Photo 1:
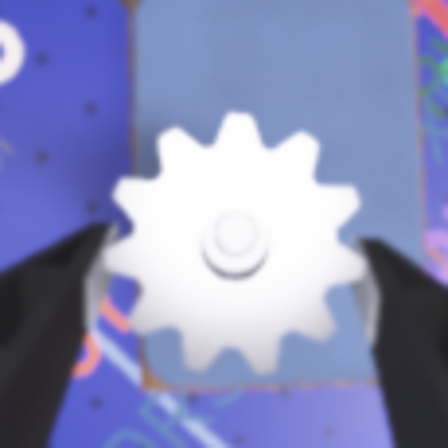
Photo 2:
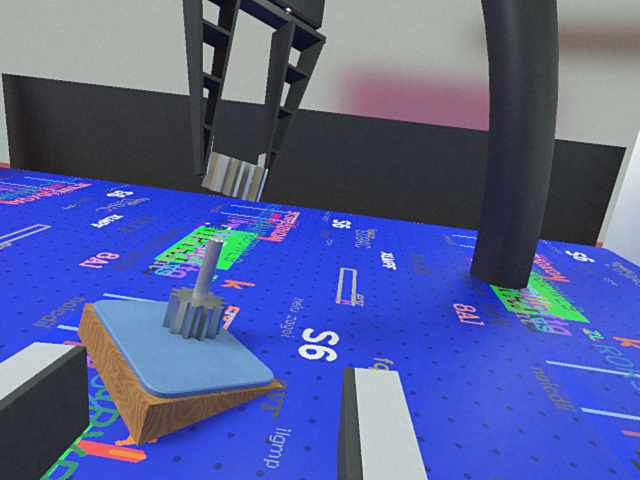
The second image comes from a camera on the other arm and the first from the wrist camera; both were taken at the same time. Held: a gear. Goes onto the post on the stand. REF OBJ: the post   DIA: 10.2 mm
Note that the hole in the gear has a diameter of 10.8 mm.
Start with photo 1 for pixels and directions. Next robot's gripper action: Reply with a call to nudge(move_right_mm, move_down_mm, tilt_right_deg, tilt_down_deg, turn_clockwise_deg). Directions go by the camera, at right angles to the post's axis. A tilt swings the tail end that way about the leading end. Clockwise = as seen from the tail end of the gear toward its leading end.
nudge(0.1, 0.0, 0, 0, 0)
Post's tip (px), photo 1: (236,233)
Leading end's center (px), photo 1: (235,240)
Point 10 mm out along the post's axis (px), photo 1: (235,235)
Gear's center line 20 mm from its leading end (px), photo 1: (234,246)
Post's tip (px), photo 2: (217,238)
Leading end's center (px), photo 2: (230,193)
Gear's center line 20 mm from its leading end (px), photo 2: (238,164)
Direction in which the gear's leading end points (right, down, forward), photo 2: [-0.30, 0.95, 0.11]
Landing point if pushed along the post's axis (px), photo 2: (217,238)
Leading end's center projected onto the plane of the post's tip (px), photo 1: (235,233)
